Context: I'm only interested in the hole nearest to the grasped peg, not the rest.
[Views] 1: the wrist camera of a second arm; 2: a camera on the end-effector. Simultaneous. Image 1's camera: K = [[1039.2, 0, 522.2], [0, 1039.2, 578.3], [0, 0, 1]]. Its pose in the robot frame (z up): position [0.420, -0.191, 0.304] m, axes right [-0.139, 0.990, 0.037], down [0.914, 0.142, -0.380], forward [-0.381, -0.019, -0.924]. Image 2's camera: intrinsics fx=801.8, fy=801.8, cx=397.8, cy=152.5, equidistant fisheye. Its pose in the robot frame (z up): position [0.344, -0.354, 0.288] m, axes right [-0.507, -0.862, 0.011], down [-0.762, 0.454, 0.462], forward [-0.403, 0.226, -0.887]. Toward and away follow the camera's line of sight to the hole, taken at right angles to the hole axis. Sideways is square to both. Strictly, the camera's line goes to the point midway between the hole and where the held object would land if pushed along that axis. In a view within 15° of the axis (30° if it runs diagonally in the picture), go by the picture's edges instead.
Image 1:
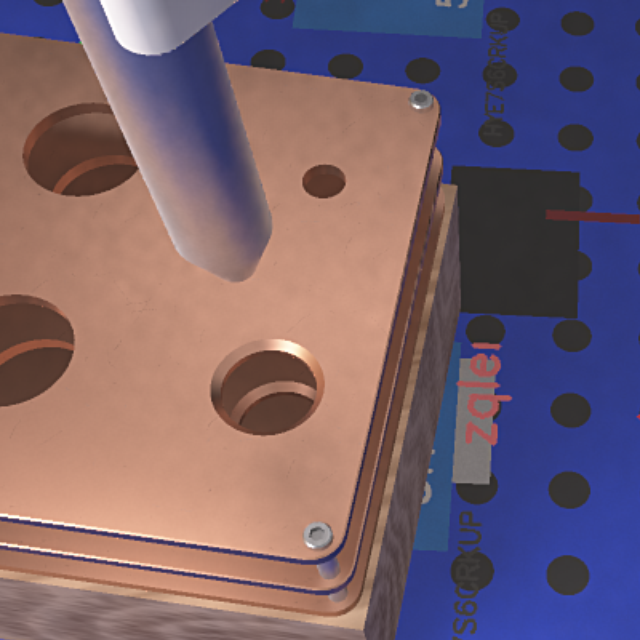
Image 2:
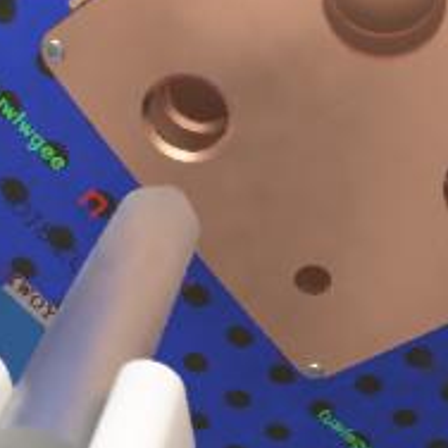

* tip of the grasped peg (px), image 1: [236, 265]
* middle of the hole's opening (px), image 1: [267, 386]
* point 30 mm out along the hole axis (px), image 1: [239, 306]
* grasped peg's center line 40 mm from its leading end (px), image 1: [179, 114]
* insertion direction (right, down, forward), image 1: [-0.04, 0.38, 0.92]
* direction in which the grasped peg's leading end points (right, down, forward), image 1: [-0.02, 0.35, 0.94]
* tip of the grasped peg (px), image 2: [170, 200]
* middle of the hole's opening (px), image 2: [187, 118]
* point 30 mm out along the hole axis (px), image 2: [160, 171]
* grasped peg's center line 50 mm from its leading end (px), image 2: [106, 332]
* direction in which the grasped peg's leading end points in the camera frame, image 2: [0.00, -0.43, 0.90]
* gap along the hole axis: 36.0 mm
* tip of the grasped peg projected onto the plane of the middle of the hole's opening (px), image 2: [201, 132]
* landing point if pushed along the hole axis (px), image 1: [269, 366]

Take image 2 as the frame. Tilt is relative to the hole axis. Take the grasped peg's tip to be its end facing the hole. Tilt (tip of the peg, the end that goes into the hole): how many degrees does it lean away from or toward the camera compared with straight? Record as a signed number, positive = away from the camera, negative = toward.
2°

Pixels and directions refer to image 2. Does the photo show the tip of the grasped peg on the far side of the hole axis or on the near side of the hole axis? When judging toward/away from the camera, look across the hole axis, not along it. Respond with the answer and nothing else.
far side

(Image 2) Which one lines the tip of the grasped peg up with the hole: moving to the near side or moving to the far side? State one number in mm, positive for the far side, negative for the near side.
-2.0

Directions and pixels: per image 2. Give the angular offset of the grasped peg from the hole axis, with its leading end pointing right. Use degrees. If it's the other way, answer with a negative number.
+1

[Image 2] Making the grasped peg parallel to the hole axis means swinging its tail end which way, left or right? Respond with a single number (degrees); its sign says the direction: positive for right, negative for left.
+1
